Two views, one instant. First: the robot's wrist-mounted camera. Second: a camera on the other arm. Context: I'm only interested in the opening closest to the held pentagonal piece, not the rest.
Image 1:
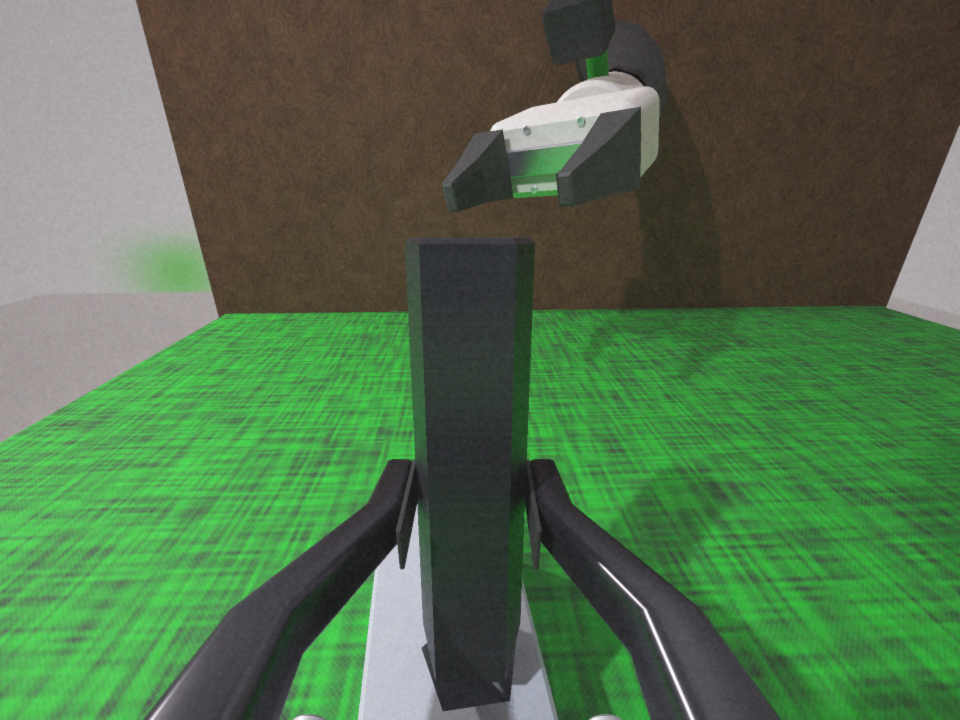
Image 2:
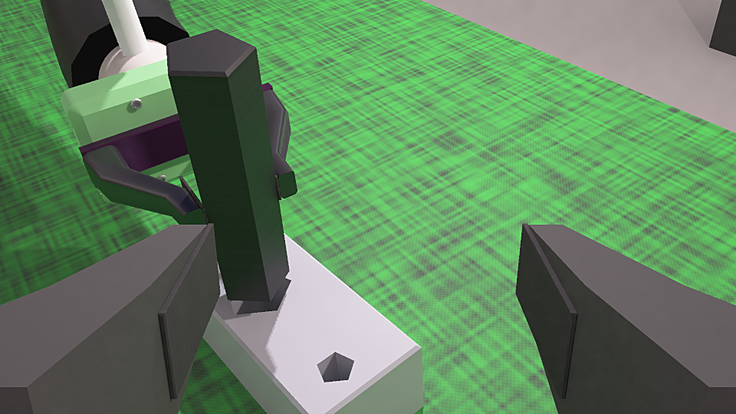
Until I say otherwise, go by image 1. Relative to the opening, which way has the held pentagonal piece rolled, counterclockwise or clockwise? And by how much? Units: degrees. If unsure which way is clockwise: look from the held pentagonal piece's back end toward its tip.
Clockwise, 8°
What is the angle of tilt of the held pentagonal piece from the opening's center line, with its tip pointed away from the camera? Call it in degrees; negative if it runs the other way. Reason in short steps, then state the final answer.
If it were straight, the held pentagonal piece would be seen about 32° from end-on
It's seen about 39° from end-on
Its back end leans 39 - 32 = 7° away from the camera, so its tip points towards the camera
Final answer: -7
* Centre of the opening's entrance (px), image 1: (471, 657)
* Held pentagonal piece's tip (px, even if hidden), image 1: (471, 641)
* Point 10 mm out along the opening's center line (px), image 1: (471, 637)
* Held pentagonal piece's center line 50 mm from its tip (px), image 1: (470, 504)
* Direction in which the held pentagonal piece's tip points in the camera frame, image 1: [0.00, 0.96, 0.29]
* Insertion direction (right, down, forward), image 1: [0.00, 0.92, 0.40]
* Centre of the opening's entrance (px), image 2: (257, 291)
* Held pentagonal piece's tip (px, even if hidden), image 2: (254, 279)
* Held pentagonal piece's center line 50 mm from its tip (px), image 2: (238, 203)
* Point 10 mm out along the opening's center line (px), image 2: (254, 276)
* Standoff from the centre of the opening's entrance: 8.1 mm
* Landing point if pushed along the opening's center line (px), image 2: (257, 291)
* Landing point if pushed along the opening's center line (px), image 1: (471, 657)
